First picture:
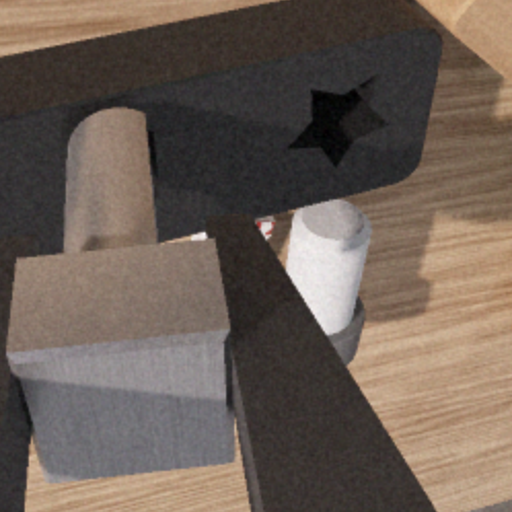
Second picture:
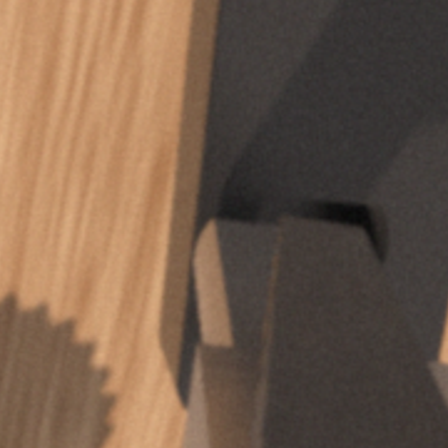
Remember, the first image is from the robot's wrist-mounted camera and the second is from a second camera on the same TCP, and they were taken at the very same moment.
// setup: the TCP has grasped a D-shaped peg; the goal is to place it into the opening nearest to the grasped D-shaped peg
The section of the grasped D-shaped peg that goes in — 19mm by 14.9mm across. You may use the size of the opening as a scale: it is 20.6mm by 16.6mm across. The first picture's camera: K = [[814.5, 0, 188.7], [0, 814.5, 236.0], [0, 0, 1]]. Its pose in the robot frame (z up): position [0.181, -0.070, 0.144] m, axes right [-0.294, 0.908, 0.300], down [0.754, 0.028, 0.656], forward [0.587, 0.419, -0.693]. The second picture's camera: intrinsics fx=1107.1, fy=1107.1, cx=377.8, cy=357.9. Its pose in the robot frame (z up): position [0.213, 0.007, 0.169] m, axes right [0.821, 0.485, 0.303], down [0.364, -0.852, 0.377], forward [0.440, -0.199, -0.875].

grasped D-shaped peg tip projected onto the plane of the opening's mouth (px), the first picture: [113, 137]
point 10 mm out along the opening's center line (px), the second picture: [339, 264]
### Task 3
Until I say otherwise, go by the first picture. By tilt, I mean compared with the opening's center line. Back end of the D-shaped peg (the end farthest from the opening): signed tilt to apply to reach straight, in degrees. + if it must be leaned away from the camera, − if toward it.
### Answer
7°
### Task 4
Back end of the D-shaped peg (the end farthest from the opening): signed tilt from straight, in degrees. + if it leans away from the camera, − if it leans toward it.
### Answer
-7°
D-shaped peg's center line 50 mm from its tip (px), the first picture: [128, 355]
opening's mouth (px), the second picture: [320, 243]
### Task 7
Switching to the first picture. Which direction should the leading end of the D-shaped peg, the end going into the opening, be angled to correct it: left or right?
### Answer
left
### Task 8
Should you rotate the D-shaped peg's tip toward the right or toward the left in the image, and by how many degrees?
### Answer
Toward the left, 11°
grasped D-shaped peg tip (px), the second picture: [264, 260]
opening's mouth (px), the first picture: [126, 172]
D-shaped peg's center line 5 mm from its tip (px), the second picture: [268, 278]
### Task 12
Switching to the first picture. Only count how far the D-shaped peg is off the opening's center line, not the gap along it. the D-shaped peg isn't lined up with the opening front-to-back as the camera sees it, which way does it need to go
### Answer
back, away from the camera
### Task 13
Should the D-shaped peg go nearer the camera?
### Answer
No
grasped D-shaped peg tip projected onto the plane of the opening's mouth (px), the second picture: [257, 249]
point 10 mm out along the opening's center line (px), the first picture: [139, 203]
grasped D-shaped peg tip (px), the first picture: [119, 152]
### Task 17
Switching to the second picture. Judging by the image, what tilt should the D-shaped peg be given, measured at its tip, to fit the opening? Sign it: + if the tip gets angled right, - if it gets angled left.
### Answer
-6°
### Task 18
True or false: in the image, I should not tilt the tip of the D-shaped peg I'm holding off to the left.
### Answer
False
